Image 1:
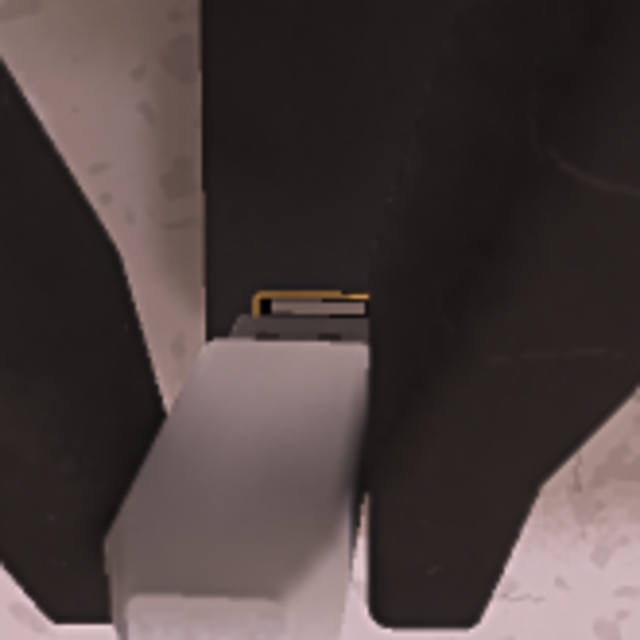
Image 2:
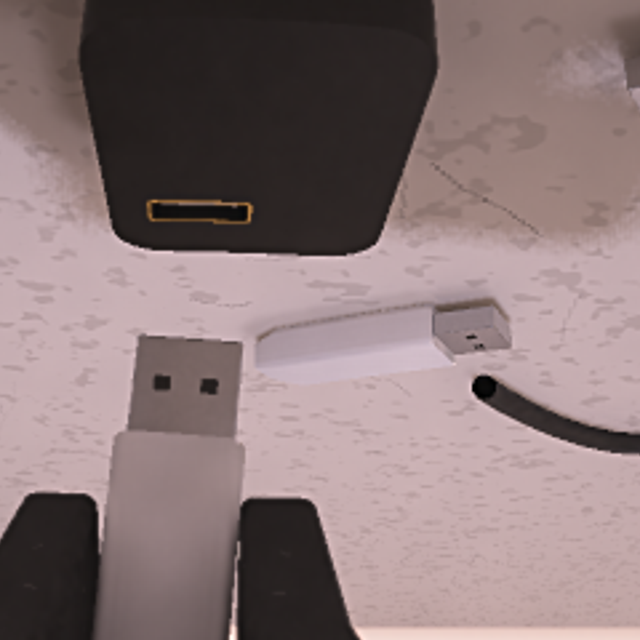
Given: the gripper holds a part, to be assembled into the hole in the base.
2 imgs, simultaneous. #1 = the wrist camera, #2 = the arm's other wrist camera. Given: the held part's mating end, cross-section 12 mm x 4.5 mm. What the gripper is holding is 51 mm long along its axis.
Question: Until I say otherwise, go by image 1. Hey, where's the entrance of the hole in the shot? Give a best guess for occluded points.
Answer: (317, 318)
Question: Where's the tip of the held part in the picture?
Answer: (306, 339)
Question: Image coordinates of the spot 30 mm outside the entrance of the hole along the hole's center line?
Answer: (300, 441)
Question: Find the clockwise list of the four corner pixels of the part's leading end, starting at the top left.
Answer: (238, 314), (374, 317), (373, 365), (239, 361)
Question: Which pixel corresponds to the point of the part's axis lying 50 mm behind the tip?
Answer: (209, 630)
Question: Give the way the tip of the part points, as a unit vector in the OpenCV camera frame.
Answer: [0.09, -0.54, 0.84]
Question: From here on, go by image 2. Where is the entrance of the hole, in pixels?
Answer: (199, 211)
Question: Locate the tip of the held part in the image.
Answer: (191, 344)
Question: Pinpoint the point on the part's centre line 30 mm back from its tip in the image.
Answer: (165, 603)
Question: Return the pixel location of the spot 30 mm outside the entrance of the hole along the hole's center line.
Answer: (190, 437)
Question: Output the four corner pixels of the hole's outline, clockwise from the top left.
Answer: (149, 201), (248, 204), (247, 221), (152, 219)
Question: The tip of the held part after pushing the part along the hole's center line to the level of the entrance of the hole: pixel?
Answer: (198, 190)
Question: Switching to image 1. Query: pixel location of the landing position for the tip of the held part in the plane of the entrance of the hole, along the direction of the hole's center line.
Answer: (317, 267)
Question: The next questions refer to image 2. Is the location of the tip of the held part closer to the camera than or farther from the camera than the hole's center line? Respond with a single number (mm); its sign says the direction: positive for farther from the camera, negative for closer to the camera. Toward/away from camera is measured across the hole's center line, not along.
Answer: -5.5
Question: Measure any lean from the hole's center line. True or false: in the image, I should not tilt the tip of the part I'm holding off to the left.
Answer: False
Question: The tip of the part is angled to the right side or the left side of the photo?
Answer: It is angled to the right side.
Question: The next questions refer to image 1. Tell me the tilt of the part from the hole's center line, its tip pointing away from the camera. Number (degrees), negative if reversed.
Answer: 1
